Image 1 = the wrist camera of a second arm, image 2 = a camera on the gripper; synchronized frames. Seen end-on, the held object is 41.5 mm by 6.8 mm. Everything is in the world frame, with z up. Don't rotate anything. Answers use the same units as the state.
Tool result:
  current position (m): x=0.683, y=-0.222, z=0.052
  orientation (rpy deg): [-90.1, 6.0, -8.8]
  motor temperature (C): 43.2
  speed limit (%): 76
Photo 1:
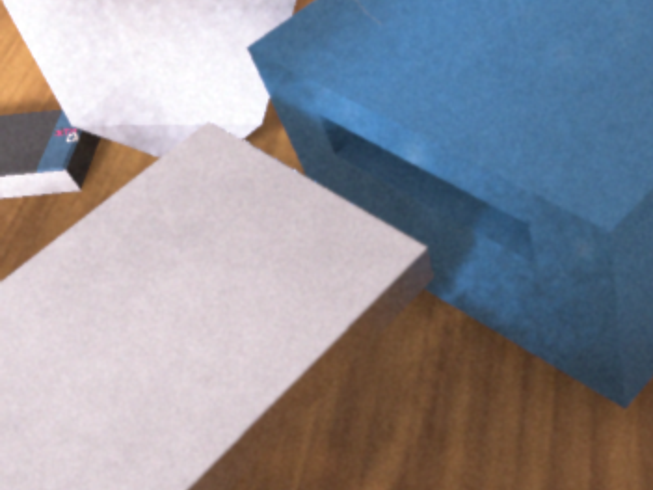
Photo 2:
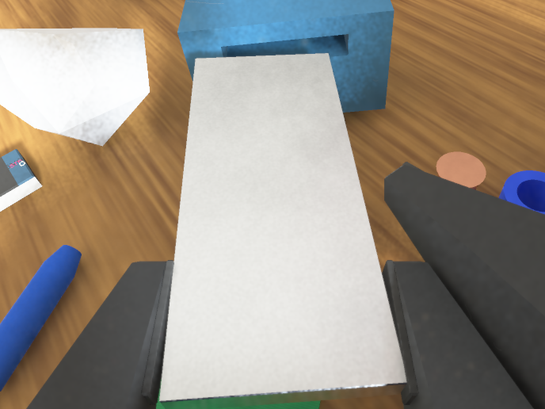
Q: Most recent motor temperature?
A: 43.2 C
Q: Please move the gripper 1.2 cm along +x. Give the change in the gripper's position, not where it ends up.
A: x=0.012, y=0.000, z=0.000
